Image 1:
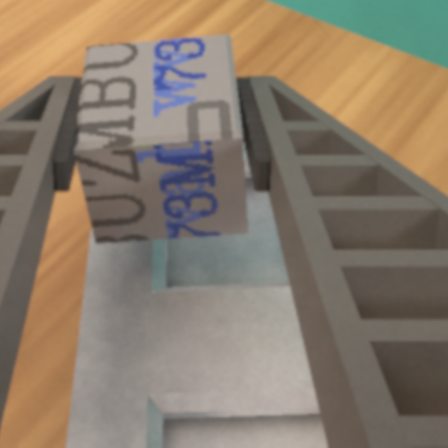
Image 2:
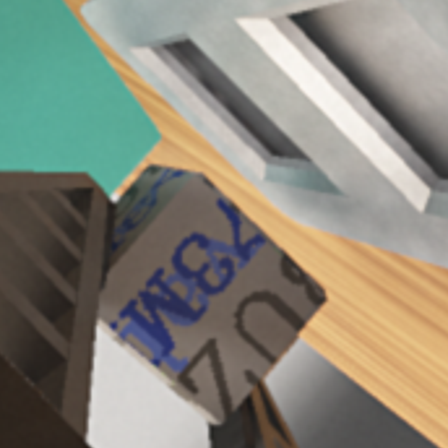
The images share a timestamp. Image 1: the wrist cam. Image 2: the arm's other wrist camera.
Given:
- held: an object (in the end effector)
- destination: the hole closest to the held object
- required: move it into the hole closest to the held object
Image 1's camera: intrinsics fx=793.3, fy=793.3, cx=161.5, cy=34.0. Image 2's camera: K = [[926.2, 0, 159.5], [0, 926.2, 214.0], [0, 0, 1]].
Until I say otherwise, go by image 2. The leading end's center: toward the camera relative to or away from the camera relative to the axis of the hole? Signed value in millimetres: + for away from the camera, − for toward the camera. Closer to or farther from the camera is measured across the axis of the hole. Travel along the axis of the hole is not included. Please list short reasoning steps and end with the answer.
Image 2: leading end at (236, 222), hole at (229, 116)
Image 1: leading end at (171, 185), hole at (235, 218)
Let g be the gap along the axis, d the offset away from image 2's camera, and s the offset to the right in image 2
s ≈ 10.0 mm
In image 2 it looks 10.1 mm out along the axis: 0.98 g + 0.22 d - 0.01 s = 10.1
In image 1 it looks 6.0 mm out along the axis: 0.65 g + 0.73 d - 0.22 s = 6.0
Solving: g = 9.9 mm, d = 2.5 mm
So: +2.5
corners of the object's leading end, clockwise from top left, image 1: (109, 143), (232, 134), (242, 233), (102, 242)
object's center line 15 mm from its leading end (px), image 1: (162, 119)
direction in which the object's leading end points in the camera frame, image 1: [0.10, 0.80, 0.59]
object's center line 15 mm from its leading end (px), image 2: (163, 306)
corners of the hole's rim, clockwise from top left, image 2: (141, 56), (191, 45), (330, 185), (258, 172)
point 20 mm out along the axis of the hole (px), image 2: (130, 228)
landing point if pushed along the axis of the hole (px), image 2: (283, 168)
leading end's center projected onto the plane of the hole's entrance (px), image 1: (176, 223)
